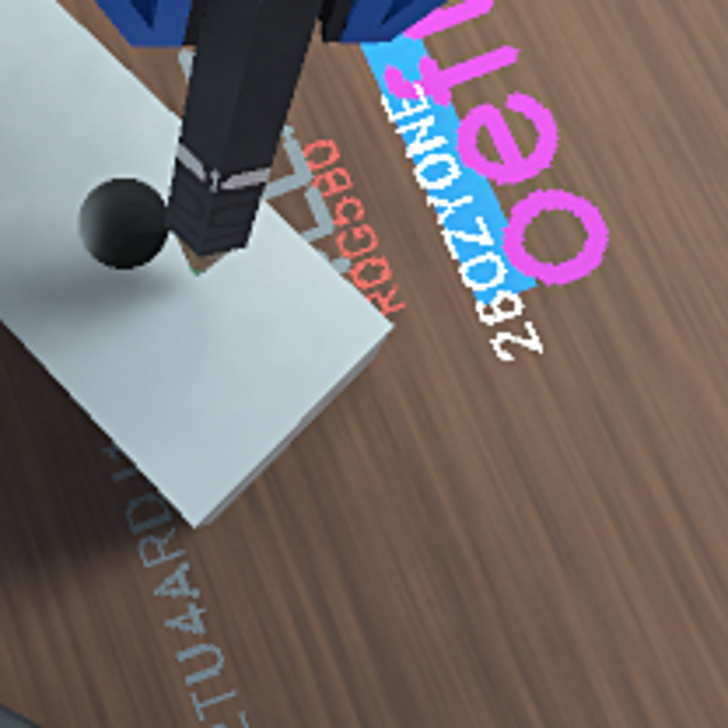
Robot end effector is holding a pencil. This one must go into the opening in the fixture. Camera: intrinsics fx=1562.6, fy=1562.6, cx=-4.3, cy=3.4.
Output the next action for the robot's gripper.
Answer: Swing the pencil's rear end 8° to the left and 12° toward the bottom of the picture, pivoting on its leading end. Shift the pencil 8.8 mm to the left and 6.5 mm toward the top of the picture. Then push it straight in.
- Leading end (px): [196, 271]
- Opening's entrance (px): [123, 223]
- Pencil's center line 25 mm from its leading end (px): [216, 190]
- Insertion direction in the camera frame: [0.17, 0.30, 0.94]
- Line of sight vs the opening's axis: 11°
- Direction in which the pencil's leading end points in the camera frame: [0.03, 0.49, 0.87]

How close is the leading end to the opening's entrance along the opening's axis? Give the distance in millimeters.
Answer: Hard to tell when looking along the axis: roughly 0 to 11 mm. A look from the side would help.
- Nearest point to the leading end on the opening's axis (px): [121, 218]
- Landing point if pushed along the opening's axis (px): [198, 275]
